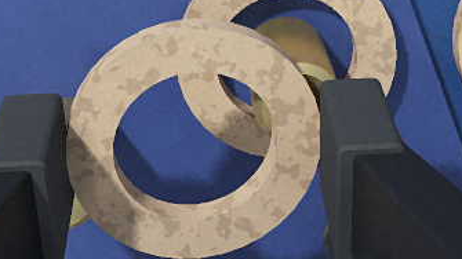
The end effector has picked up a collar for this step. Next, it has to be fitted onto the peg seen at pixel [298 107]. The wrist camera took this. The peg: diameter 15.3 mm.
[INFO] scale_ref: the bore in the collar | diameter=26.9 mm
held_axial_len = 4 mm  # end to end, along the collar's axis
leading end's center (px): (192, 134)
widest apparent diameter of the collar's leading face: 251 px
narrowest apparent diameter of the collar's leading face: 221 px
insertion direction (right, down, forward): [-0.01, -0.27, 0.96]
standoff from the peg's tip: 2 mm
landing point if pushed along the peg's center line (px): (192, 127)
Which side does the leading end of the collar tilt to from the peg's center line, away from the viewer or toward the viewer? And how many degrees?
1° toward
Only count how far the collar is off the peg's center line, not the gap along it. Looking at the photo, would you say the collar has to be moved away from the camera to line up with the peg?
No
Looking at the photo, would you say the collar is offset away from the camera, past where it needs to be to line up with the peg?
Yes
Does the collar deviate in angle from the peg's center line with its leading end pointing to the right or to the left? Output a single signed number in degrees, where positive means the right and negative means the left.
-6
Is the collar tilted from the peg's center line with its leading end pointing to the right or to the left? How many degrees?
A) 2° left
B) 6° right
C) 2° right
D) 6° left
D
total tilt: 6°
